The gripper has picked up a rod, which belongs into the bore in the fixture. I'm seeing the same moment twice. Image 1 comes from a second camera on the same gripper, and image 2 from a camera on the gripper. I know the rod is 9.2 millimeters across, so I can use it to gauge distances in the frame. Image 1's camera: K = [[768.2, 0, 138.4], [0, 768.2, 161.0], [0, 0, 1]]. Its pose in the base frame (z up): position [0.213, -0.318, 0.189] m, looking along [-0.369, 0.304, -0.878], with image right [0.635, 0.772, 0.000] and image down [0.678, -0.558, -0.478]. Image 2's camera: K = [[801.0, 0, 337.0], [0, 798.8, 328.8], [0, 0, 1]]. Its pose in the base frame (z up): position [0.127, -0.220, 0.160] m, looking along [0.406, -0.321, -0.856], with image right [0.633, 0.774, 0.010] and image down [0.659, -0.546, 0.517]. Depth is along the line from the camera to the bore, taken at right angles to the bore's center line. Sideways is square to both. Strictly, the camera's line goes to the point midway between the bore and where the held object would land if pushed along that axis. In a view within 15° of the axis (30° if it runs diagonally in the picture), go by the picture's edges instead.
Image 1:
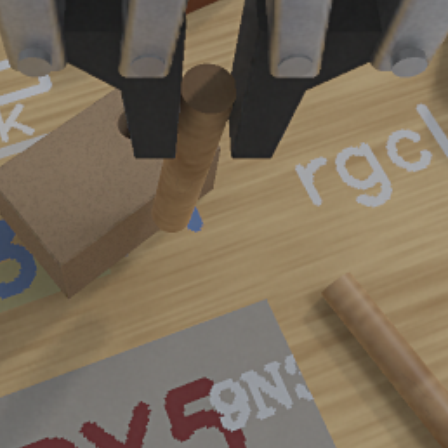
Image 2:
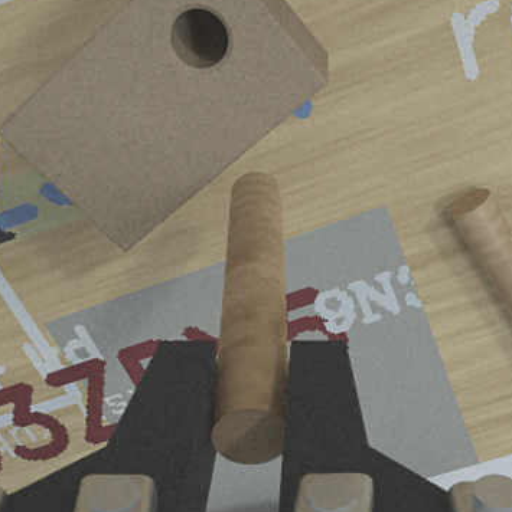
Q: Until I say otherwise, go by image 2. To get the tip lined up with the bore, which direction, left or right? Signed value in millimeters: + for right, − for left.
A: -17.9

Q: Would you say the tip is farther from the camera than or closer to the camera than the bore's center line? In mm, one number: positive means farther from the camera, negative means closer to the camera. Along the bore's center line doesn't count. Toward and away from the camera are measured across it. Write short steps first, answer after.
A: Image 2: tip at (256, 195), bore at (198, 40)
Image 1: tip at (171, 214), bore at (136, 122)
Let g be the gap along the axis, d the offset away from image 2's camera, and s the offset to the right in image 2
s ≈ 17.9 mm
In image 2 it looks 15.6 mm out along the axis: 0.24 g + 0.94 d - 0.25 s = 15.6
In image 1 it looks -21.6 mm out along the axis: 0.52 g - 0.78 d - 0.34 s = -21.6
Solving: g = 1.6 mm, d = 21.0 mm
=> +21.0

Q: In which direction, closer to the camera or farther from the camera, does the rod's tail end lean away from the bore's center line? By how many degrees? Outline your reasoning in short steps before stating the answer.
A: Tip at (256, 195)
50 mm back along its center line: (252, 374)
If it were straight, that would be at (226, 344)
The difference has a component of 21.3 px farther from the camera
At about 6.6 px/mm, that's 21.3 / 6.6 = 3.2 mm
Its tail end leans asin(3.2 / 50) = 4° that way, so its tip points closer to the camera
=> 4 degrees farther

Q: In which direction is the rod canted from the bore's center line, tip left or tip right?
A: Left
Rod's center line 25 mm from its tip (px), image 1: (183, 173)
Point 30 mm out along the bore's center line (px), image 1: (135, 50)
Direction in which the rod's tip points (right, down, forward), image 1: [-0.06, 0.39, 0.92]
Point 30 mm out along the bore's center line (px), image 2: (167, 87)
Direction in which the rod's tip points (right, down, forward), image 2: [-0.07, -0.60, 0.80]
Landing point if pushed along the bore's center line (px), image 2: (257, 191)
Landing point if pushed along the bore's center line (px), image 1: (170, 217)

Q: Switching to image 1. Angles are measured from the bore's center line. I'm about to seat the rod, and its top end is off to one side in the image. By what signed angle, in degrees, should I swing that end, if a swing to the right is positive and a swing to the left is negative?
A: -4°

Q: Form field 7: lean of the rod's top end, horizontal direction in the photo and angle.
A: Right, 4°
